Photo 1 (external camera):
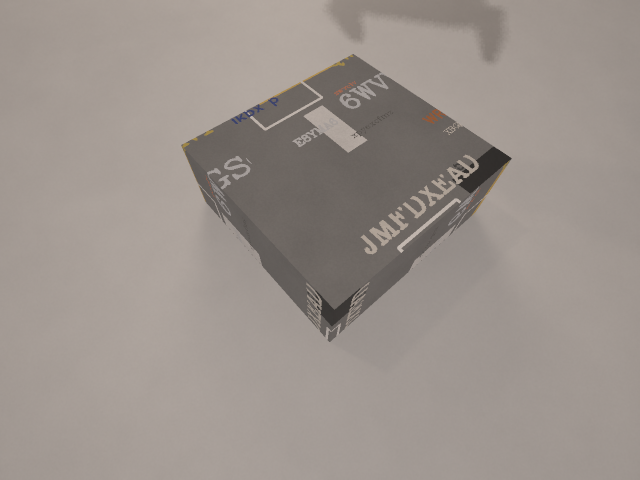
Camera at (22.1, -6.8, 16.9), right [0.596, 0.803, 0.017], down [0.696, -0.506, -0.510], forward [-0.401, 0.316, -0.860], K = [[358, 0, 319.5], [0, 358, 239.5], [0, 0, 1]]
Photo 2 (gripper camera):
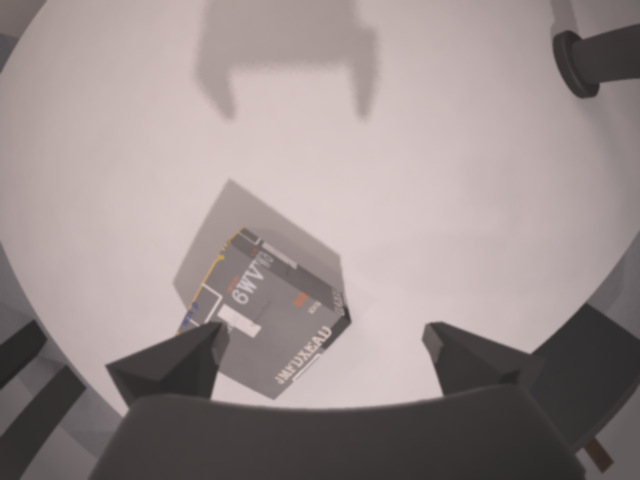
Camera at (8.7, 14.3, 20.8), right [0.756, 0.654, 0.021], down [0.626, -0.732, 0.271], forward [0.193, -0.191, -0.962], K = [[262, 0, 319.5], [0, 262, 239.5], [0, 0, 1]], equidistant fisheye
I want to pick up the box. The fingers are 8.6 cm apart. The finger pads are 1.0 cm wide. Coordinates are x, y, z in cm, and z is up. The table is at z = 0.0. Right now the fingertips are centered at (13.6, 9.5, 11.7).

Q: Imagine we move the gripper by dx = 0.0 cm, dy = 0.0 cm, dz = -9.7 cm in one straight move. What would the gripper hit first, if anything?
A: The box
